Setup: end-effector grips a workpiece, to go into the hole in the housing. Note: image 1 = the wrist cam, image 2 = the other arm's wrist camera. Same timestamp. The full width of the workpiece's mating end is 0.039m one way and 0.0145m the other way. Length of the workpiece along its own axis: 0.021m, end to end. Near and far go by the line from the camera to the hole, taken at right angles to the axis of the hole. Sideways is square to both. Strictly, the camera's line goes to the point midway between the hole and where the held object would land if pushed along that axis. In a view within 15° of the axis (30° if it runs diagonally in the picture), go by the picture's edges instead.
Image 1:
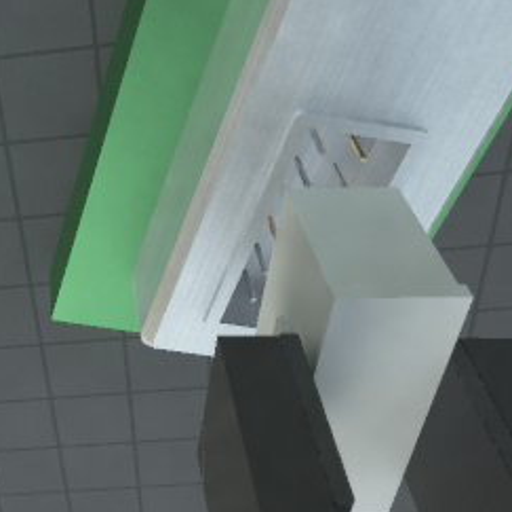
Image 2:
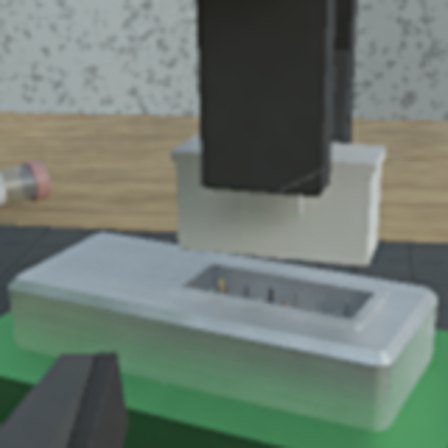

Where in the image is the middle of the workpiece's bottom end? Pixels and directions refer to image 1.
(313, 294)

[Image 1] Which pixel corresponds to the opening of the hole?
(307, 240)

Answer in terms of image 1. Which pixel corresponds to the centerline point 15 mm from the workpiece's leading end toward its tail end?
(348, 379)

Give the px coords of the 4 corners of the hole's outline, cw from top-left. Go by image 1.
(308, 127), (411, 144), (307, 336), (219, 323)

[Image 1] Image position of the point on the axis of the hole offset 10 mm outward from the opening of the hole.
(326, 288)

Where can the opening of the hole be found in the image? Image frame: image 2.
(277, 289)

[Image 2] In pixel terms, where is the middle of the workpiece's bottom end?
(279, 246)

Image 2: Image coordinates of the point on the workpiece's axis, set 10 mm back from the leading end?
(279, 200)

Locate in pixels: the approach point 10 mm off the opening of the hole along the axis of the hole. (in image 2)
(278, 246)

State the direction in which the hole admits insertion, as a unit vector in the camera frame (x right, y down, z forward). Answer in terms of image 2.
[-0.01, 0.91, 0.42]

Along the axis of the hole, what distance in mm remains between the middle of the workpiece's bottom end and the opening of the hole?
11 mm

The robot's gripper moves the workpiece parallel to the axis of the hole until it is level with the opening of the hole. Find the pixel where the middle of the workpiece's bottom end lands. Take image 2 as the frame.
(278, 293)

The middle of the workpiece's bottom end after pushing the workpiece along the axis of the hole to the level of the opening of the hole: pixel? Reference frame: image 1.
(293, 243)

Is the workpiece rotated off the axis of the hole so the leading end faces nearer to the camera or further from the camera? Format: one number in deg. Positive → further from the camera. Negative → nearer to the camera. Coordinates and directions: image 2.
-1

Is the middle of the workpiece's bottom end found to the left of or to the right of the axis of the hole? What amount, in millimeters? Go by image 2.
0 mm

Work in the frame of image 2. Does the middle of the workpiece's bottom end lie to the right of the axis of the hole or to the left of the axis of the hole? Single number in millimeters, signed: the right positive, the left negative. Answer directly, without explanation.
0

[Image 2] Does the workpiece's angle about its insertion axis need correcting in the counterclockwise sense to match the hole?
No.

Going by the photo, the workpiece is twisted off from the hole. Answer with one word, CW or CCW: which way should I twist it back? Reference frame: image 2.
CW

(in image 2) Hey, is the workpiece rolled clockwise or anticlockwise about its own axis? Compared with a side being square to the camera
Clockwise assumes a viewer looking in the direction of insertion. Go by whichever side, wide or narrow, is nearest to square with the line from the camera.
Clockwise

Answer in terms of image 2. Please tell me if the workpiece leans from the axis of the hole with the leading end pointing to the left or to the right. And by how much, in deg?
0°

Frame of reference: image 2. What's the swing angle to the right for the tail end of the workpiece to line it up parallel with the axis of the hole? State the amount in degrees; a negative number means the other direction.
0

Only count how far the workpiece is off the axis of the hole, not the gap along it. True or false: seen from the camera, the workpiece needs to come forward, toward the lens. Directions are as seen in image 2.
False
